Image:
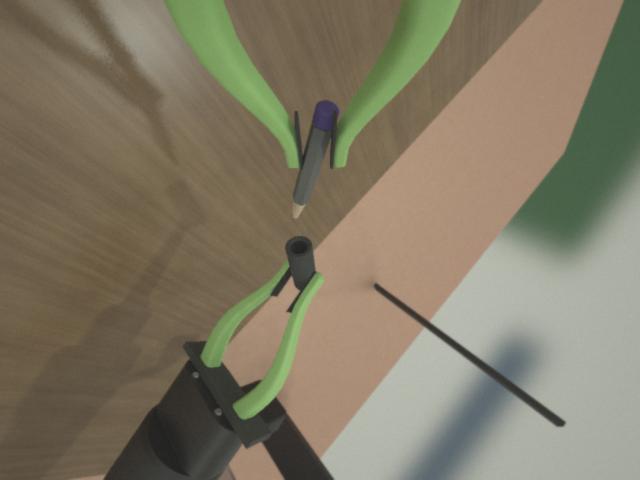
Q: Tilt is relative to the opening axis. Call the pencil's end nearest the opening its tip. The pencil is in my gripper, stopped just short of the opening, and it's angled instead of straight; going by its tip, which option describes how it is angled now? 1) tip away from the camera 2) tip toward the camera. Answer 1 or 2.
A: 1

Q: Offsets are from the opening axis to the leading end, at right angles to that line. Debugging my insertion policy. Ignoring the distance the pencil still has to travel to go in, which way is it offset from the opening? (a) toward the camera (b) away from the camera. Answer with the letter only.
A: b

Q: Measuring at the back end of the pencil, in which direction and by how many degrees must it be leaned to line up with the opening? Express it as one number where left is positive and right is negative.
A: +15.5°

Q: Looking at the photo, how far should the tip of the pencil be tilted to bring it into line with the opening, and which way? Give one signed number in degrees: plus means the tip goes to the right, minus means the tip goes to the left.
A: 15.5°
